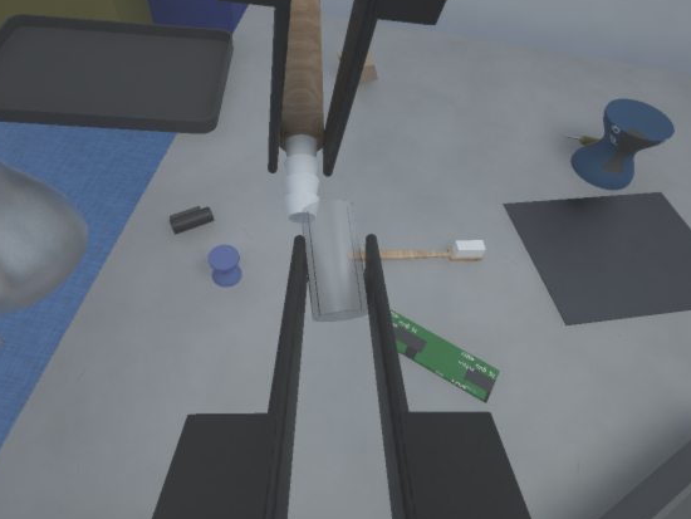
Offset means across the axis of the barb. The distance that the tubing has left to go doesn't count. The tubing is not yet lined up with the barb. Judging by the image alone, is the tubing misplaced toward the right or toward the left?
Toward the right
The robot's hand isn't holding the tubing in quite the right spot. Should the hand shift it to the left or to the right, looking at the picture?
It should shift it to the left.
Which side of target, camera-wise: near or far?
Near.
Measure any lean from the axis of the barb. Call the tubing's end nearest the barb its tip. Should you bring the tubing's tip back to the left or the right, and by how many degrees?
The right, 5°
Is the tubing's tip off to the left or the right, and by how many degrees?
The left, 5°
